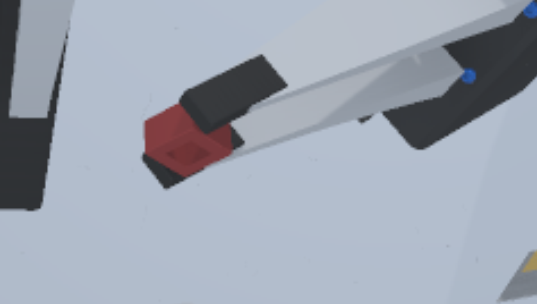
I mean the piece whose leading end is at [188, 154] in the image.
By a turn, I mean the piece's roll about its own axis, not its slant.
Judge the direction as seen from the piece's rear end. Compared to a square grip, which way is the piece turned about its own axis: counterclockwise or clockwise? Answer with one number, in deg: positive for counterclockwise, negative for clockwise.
28
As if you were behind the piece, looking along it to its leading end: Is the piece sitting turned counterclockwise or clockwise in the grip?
Counterclockwise
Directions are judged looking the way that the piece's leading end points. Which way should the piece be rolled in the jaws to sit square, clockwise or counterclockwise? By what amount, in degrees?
28° clockwise
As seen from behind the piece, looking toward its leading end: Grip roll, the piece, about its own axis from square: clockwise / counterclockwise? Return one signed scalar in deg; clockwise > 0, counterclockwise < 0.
-28
